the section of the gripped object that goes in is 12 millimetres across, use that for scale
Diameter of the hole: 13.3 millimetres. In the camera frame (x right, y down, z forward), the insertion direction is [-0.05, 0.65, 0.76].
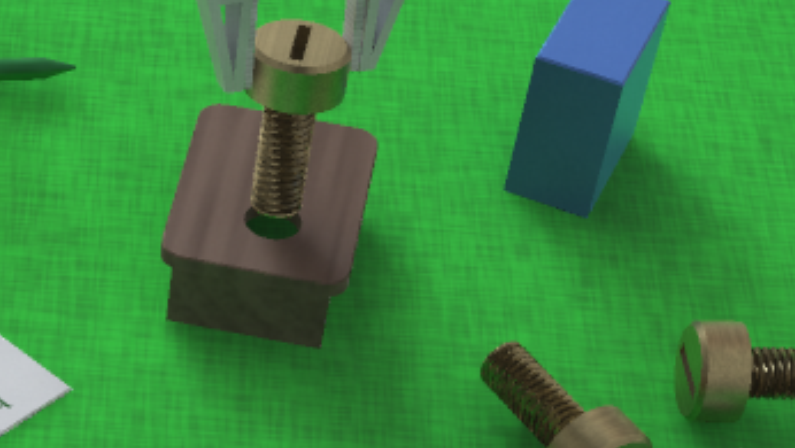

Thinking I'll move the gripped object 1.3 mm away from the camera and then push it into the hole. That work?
No. Tilt the gripped object's upper end 7.2° toward the camera, pivoting on its leading end. Then make that move, and push it straight in.
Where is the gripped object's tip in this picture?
(275, 205)
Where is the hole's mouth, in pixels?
(273, 220)
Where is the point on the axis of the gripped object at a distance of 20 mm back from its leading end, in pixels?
(287, 128)
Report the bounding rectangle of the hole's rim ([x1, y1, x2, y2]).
[244, 201, 301, 239]
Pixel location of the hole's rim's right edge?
(301, 224)
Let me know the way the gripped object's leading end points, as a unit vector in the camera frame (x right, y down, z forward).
[-0.07, 0.74, 0.67]
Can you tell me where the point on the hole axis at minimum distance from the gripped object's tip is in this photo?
(275, 201)
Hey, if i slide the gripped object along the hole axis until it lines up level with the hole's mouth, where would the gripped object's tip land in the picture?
(272, 224)
